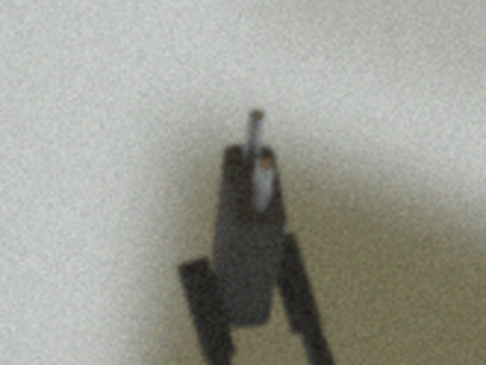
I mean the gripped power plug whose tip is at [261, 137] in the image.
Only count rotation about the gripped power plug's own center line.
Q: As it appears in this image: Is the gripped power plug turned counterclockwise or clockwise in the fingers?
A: clockwise
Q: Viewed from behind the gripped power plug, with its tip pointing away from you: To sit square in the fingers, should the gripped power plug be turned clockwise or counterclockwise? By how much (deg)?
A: clockwise, 18°
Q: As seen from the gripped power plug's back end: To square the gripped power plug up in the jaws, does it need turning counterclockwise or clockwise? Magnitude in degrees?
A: clockwise, 18°
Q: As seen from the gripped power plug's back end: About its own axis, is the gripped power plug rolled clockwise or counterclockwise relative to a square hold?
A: counterclockwise
